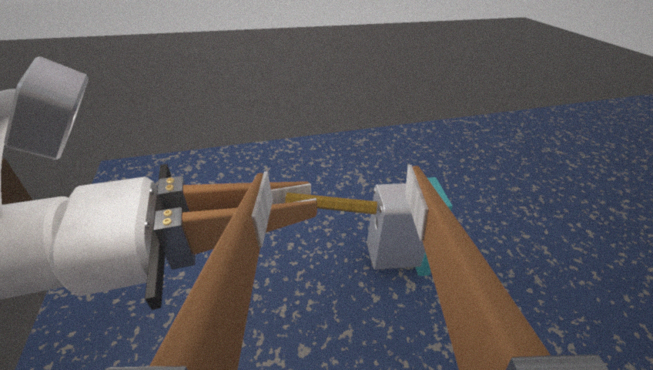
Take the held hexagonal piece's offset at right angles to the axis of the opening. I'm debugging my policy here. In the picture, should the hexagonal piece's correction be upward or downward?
Downward

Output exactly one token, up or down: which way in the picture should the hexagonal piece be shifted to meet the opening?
down

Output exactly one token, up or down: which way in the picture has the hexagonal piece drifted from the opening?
up

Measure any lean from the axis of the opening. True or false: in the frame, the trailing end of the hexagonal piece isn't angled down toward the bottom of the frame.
True

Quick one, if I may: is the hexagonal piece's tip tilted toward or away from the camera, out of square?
Toward

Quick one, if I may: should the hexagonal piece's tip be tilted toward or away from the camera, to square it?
Away
